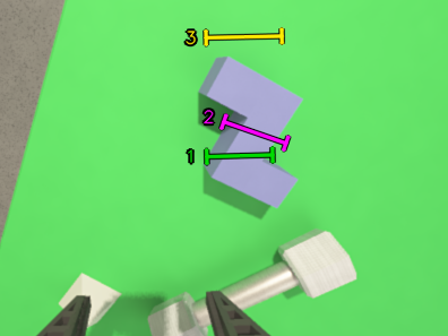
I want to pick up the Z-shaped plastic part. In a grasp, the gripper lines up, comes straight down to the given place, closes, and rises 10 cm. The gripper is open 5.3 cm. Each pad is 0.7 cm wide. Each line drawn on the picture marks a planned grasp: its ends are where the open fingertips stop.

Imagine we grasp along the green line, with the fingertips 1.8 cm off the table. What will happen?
It's held firmly, and lifts cleanly.
